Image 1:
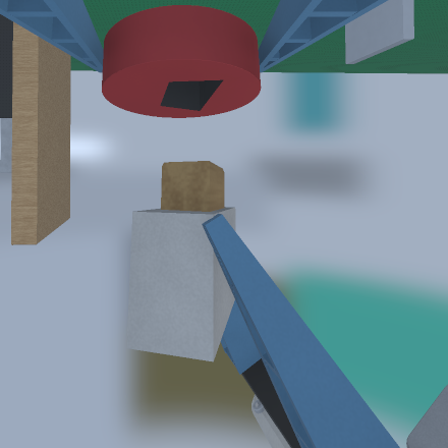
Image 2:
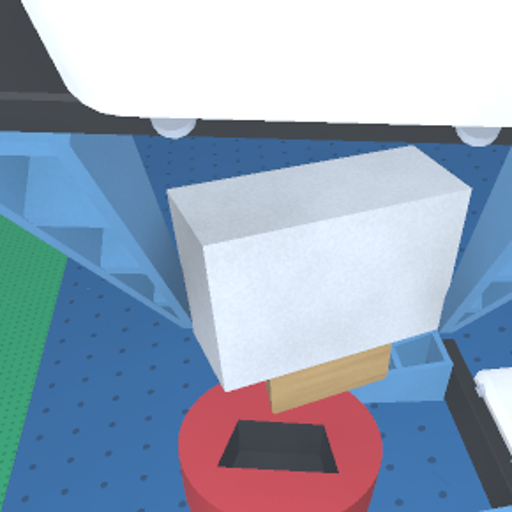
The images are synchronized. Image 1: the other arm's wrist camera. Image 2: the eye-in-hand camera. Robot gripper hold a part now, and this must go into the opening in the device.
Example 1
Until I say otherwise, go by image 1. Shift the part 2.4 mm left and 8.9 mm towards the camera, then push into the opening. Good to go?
Not yet. That move goes the wrong way. Swing the part's rear end 4° towards the camera, pivoting on its leading end. Turn it 26° clockwise, as seen from its rear end. Move the part 2.4 mm left and 8.9 mm away from the camera. Then guide it straight in.
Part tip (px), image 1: (194, 165)
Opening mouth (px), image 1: (187, 96)
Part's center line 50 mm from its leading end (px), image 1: (193, 311)
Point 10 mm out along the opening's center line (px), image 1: (187, 119)
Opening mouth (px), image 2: (279, 445)
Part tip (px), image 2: (317, 377)
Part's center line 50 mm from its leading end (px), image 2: (321, 196)
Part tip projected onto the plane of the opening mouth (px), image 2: (309, 448)
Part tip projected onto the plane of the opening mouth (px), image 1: (193, 88)
